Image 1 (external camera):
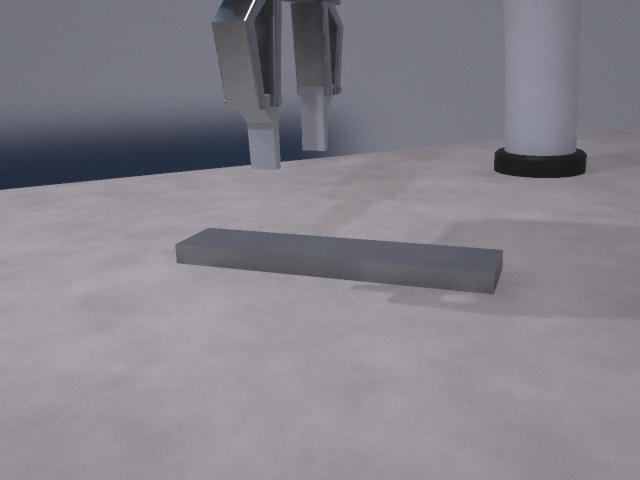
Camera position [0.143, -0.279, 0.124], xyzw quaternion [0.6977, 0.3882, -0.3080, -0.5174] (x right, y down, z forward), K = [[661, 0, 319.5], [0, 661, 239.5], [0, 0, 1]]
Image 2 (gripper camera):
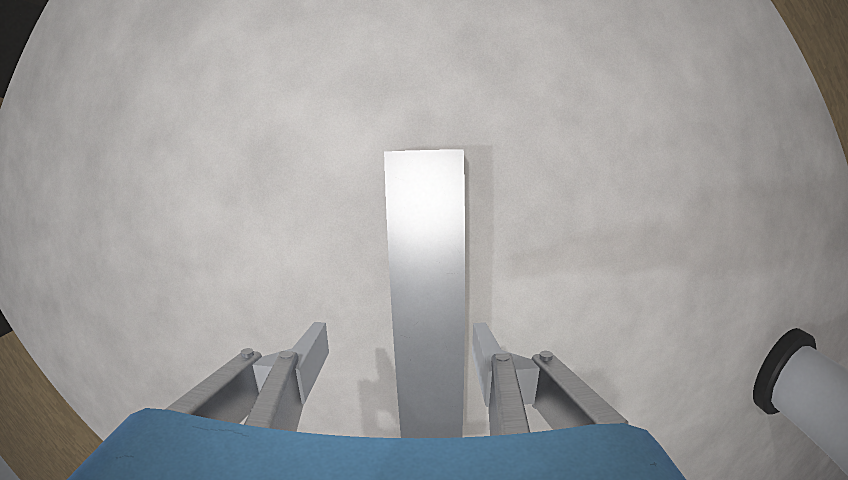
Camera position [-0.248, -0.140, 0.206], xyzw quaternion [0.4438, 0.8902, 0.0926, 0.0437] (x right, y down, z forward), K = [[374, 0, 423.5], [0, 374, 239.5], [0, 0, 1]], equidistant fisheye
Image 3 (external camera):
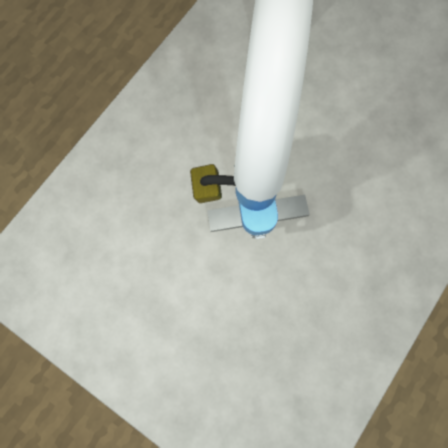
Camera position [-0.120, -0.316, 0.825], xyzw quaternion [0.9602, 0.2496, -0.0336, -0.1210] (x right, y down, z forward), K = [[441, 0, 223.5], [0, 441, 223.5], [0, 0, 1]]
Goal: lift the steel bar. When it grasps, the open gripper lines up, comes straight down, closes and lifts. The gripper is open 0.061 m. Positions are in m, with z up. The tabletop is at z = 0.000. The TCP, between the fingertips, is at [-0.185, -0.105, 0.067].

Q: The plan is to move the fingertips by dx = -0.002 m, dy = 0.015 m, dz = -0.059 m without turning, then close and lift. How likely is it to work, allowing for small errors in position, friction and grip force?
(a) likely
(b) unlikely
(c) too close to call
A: a
